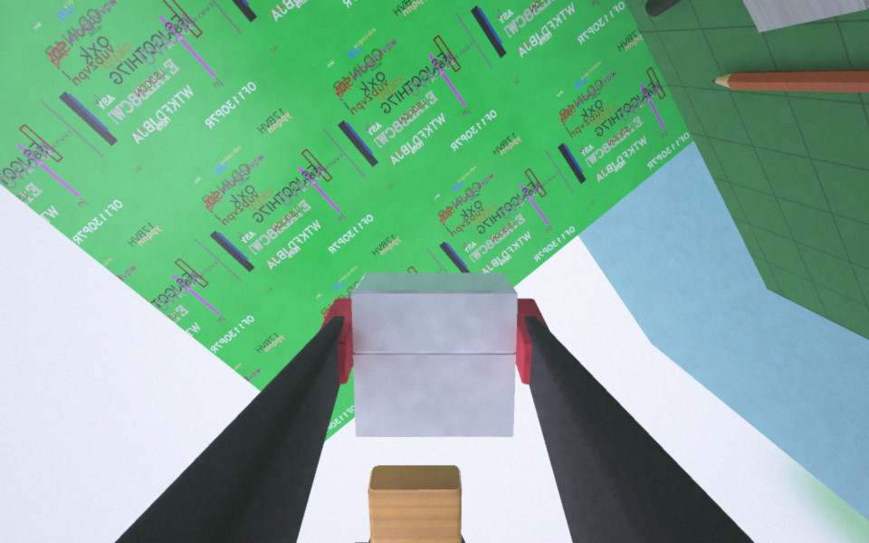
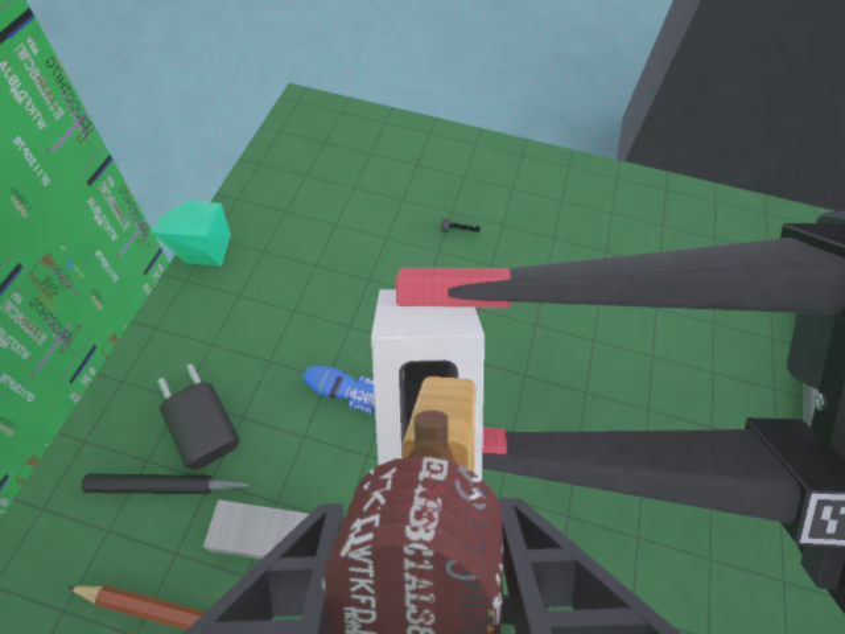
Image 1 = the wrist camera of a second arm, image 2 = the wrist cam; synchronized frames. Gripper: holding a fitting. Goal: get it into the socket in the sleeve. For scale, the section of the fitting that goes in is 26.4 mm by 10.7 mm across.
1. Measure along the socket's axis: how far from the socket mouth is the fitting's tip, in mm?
16.7 mm
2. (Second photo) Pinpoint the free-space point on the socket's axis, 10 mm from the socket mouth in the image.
[430, 438]
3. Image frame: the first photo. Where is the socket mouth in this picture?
[434, 416]
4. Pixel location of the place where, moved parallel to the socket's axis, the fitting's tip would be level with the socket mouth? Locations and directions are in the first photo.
[414, 422]
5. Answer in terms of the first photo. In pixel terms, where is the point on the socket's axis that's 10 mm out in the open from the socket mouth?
[434, 448]
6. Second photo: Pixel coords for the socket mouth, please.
[429, 416]
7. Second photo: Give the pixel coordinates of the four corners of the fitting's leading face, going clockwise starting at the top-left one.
[424, 376], [474, 379], [473, 483], [427, 480]
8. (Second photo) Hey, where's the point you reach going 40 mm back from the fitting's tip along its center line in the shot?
[422, 576]
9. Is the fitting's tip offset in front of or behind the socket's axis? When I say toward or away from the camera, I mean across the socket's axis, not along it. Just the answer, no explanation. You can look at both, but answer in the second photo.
In front
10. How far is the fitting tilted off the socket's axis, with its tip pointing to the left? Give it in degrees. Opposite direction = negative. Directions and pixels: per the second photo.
-10
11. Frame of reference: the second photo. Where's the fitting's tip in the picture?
[450, 431]
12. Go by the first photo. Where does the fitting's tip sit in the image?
[415, 477]
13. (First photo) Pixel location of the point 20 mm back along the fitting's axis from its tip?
[416, 531]
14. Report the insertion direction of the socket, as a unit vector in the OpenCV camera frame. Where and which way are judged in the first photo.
[0.00, -0.98, -0.18]
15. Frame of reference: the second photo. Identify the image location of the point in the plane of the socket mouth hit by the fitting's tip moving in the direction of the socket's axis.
[445, 395]
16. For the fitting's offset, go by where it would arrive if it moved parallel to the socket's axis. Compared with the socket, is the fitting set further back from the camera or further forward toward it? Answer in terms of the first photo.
Further forward
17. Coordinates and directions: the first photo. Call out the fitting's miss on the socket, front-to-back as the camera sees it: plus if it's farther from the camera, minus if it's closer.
-3.8 mm
